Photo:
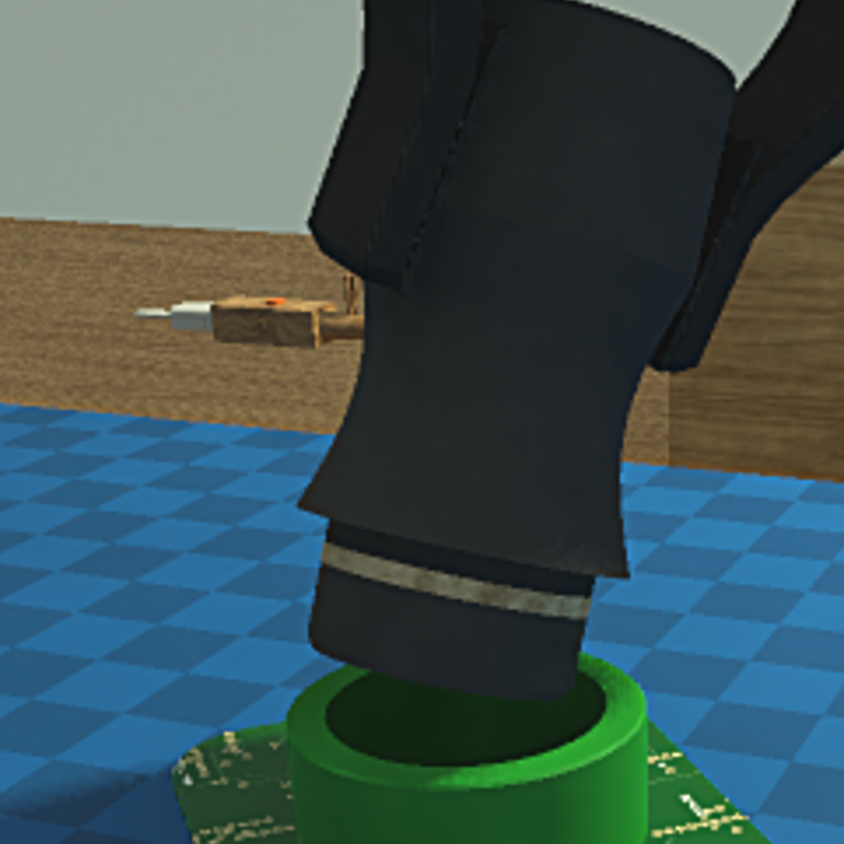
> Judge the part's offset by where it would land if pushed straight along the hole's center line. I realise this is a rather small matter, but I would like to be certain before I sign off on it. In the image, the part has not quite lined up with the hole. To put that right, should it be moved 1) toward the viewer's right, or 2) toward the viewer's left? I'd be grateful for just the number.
1
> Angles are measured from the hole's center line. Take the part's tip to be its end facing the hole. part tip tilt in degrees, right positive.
-15
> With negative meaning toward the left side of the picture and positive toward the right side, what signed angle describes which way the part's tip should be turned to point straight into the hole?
+15°
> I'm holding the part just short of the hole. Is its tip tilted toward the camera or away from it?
Toward the camera.
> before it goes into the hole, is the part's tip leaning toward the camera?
yes
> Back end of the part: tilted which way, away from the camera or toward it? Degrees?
Away from the camera, 16°
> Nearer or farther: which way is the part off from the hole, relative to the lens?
Nearer
